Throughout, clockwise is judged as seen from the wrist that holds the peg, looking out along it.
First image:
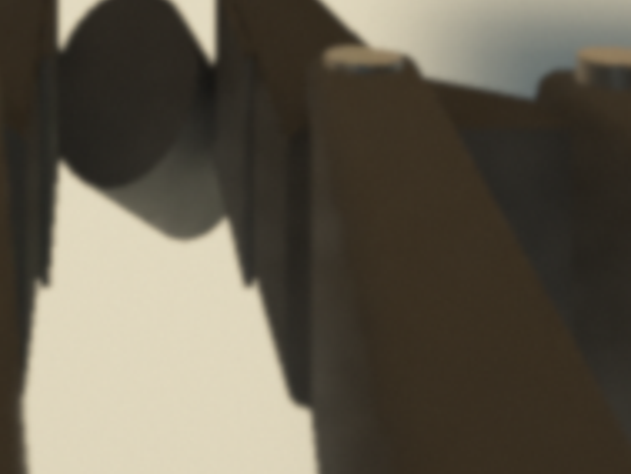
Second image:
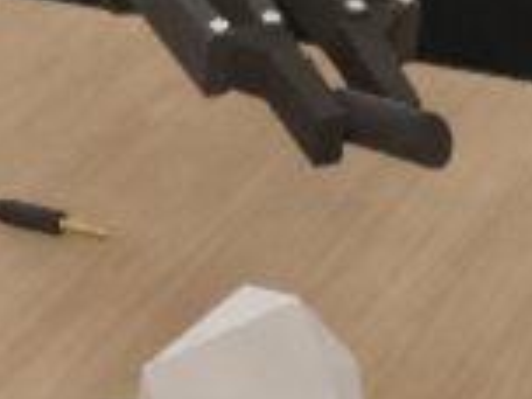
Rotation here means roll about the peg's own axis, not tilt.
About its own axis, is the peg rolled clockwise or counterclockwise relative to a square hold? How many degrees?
17° clockwise
